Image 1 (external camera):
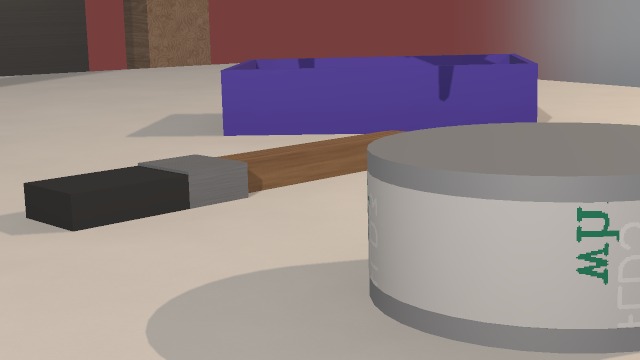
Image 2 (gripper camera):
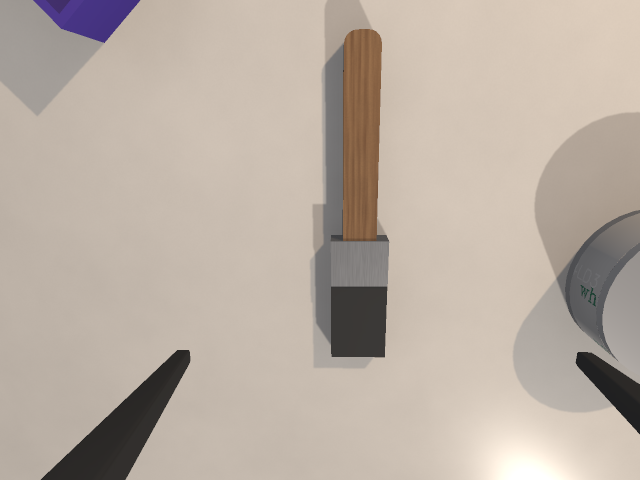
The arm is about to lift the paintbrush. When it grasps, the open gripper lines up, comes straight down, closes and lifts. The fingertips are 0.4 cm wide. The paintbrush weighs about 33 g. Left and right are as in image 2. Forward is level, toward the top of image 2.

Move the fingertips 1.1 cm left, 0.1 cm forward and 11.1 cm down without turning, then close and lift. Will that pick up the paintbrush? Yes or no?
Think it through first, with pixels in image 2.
Open fingertips: (239, 236) and (433, 235)
Their height above the table: 2.1 cm
Way in: clear.
Between the pads: nothing. They close 0.9 cm short of it.
Answer: No

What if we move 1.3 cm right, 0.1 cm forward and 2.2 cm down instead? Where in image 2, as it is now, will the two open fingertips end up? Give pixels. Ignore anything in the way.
(253, 314) and (579, 314)

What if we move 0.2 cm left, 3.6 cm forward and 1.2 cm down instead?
(184, 210) and (564, 208)
